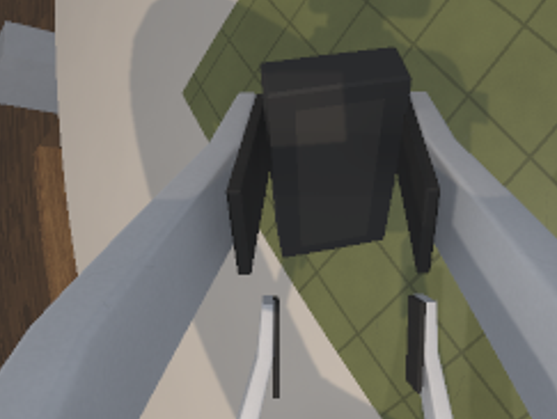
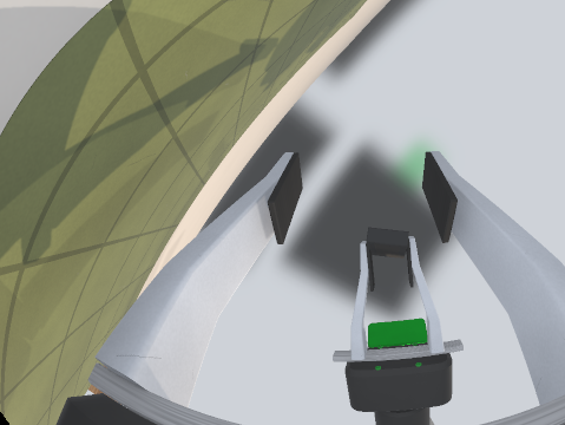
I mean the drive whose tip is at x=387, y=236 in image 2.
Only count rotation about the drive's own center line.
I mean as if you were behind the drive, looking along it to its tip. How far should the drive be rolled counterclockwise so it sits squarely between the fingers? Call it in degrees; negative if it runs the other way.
-12.4
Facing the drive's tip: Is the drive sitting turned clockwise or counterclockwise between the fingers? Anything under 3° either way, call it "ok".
clockwise
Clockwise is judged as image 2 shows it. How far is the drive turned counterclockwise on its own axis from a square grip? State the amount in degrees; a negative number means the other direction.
-12.4
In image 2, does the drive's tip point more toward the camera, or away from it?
toward
